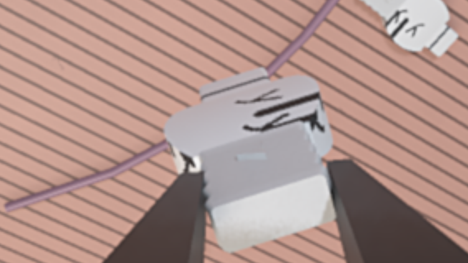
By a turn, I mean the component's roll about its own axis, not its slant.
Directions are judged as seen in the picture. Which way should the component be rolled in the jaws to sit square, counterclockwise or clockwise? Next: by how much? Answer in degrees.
clockwise, 11°

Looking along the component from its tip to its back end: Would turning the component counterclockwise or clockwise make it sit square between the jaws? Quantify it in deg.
counterclockwise, 11°

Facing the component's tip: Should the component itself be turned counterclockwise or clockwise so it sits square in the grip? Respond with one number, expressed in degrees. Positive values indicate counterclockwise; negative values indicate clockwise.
11

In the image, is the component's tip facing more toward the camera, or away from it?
away

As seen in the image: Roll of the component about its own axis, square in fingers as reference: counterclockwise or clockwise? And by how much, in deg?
counterclockwise, 11°
